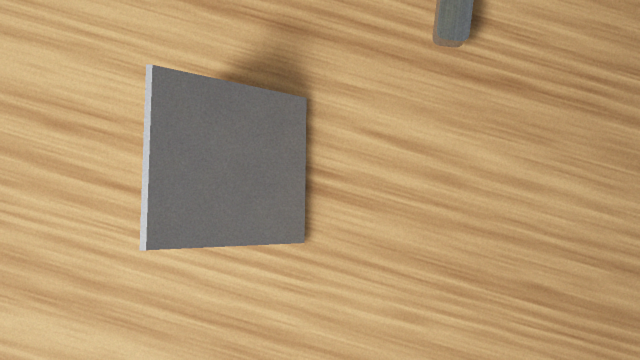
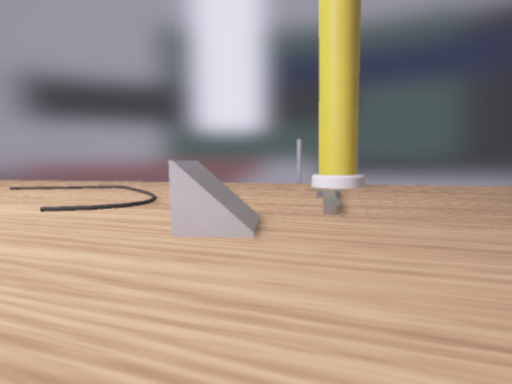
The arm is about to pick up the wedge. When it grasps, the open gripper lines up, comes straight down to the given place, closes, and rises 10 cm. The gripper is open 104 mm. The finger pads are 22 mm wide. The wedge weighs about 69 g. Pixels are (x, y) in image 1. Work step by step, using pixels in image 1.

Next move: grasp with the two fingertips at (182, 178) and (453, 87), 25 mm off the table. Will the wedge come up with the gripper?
Way in: a finger hits the wedge at (143, 142).
Answer: No.
